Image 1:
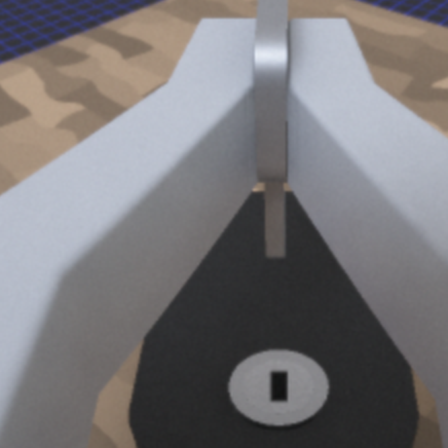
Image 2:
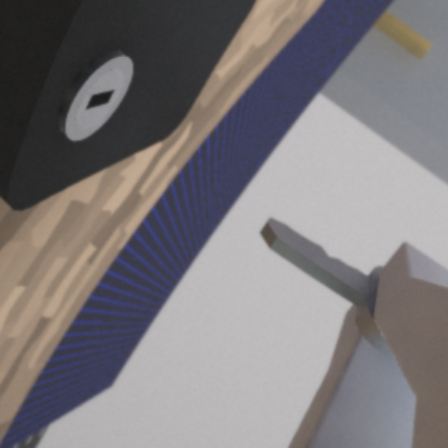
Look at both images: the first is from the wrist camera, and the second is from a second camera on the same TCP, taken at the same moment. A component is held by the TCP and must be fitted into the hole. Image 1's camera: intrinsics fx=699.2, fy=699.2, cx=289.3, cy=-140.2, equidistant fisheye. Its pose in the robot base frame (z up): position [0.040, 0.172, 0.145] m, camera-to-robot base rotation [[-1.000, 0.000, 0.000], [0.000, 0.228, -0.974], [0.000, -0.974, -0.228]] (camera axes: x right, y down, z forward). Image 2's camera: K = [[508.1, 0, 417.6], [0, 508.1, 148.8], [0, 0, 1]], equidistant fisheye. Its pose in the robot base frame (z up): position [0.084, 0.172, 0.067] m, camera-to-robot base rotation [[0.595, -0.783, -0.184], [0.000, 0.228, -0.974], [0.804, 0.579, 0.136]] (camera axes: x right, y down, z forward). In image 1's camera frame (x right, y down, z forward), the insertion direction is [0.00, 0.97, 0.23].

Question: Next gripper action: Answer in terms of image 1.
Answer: It's lined up and straight, so guide it straight in.
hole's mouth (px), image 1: (278, 386)
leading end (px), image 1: (275, 252)
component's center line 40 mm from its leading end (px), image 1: (272, 29)
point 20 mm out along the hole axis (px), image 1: (277, 325)
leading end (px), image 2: (264, 224)
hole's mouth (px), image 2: (100, 99)
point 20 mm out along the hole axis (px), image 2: (180, 163)
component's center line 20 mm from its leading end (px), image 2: (358, 288)
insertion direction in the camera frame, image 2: [-0.80, -0.58, -0.14]
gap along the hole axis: 39 mm
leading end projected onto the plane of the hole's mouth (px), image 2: (100, 98)
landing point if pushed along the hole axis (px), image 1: (278, 385)
